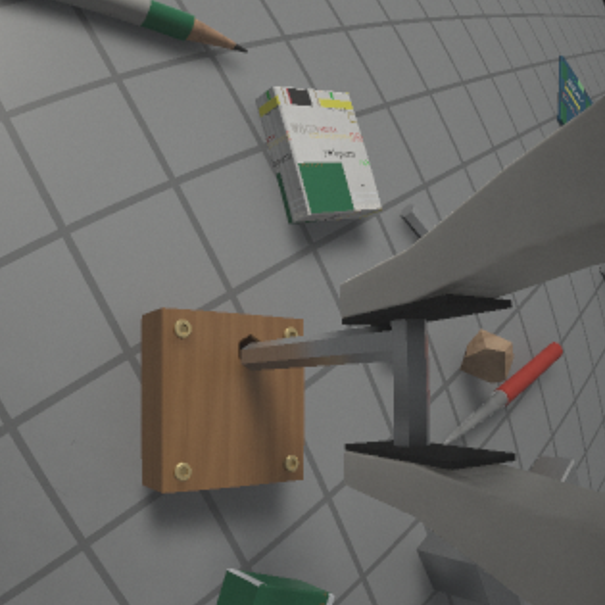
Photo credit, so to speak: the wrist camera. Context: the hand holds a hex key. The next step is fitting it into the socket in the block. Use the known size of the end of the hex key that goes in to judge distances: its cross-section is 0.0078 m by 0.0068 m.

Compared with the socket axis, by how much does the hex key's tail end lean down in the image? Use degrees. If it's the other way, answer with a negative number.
0
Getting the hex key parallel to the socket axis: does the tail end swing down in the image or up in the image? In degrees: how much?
0 deg
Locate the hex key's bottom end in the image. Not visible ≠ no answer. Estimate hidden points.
(249, 357)
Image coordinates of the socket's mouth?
(250, 350)
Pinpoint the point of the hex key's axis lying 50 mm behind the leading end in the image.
(377, 343)
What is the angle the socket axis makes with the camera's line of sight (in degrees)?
33 deg
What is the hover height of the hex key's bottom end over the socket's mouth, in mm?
0.1 mm
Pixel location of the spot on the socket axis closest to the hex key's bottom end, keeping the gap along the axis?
(251, 350)
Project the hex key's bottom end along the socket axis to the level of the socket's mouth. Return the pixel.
(249, 357)
